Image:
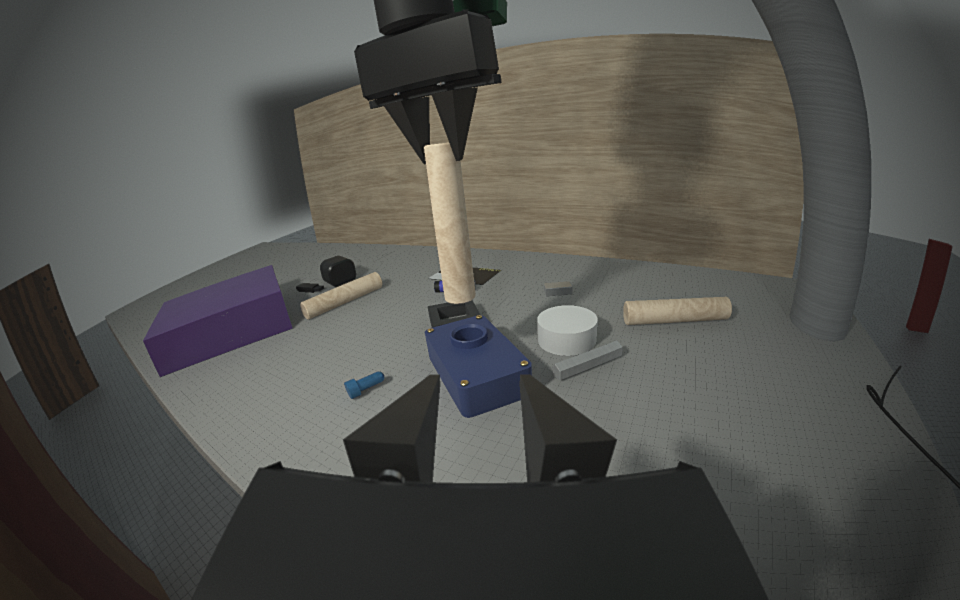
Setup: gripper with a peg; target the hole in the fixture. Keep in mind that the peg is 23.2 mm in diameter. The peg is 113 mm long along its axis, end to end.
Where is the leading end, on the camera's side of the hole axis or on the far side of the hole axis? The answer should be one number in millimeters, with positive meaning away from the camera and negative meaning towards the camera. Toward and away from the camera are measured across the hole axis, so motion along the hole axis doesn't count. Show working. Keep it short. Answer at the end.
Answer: Leading end at (460, 298), hole at (468, 332)
Gap along the axis ≈ 32.8 mm
Pushed straight in, it lands at (465, 336)
Its miss has a component of 3.3 px towards the camera
Scale that way ≈ 0.61 px/mm
Offset = 3.3 / 0.61 = 5.4 mm
So: -5.4
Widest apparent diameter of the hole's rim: 29 px
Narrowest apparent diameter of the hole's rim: 14 px
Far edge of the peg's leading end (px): (459, 292)
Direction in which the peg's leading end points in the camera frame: [0.10, 0.91, 0.41]
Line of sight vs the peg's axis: 66°
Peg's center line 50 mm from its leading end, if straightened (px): (452, 233)
